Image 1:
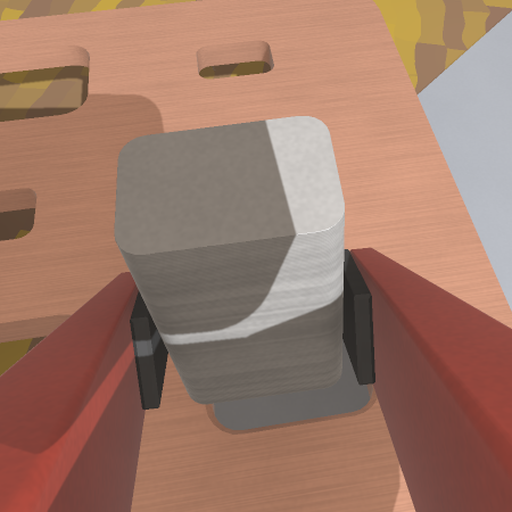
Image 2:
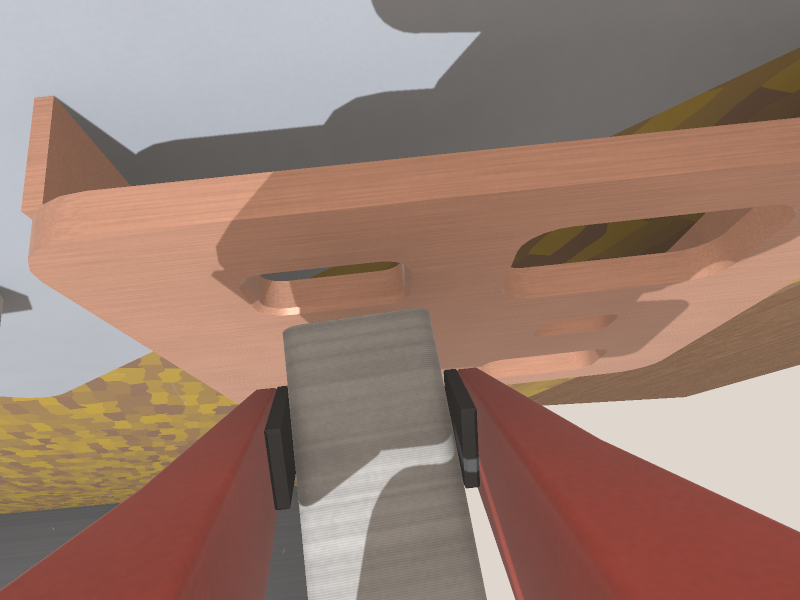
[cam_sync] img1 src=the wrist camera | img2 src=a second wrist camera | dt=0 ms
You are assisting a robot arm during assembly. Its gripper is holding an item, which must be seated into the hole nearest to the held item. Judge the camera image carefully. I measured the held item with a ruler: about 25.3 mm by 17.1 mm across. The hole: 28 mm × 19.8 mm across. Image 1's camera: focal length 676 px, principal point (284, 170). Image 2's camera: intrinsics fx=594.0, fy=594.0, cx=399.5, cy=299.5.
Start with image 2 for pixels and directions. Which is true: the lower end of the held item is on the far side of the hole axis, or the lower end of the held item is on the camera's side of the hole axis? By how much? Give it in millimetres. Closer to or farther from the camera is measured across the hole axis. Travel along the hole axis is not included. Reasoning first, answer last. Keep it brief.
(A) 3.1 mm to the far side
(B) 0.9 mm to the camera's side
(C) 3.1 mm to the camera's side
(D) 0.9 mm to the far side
Image 2: tip at (358, 333), hole at (329, 290)
Image 1: tip at (261, 346), hole at (288, 363)
Let g be the gap along the axis, d the offset away from image 2's camera, and s the offset to the right in image 2
s ≈ 4.5 mm
In image 2 it looks 8.0 mm out along the axis: 0.93 g + 0.36 d - 0.01 s = 8.0
In image 1 it looks 2.9 mm out along the axis: 0.44 g + 0.9 d - 0.06 s = 2.9
Solving: g = 9.0 mm, d = -0.9 mm
Answer: B
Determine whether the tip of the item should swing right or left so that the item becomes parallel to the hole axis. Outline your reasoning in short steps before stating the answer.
Tip at (358, 333)
30 mm back along its center line: (384, 508)
If it were straight, that would be at (373, 510)
The difference has a component of 9.9 px right
At about 6.23 px/mm, that's 9.9 / 6.23 = 1.6 mm
Its rear end leans asin(1.6 / 30) = 3° that way, so its tip points left
Answer: right
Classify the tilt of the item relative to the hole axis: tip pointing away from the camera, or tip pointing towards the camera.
away
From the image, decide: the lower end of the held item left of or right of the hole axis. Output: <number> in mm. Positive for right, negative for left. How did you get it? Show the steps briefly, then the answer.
Tip at (358, 333), hole at (329, 290)
Gap along the axis ≈ 8.9 mm
Pushed straight in, it lands at (354, 287)
Its miss has a component of 24.5 px right
Scale that way ≈ 5.46 px/mm
Offset = 24.5 / 5.46 = 4.5 mm
Answer: 4.5
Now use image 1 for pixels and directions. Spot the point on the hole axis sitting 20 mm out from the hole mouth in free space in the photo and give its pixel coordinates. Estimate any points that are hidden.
(287, 305)
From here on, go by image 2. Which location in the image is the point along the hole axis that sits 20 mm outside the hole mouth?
(337, 398)
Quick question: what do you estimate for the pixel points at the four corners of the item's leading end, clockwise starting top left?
(279, 327), (430, 305), (424, 338), (294, 358)
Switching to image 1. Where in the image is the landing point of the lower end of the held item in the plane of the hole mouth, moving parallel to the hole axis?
(263, 370)
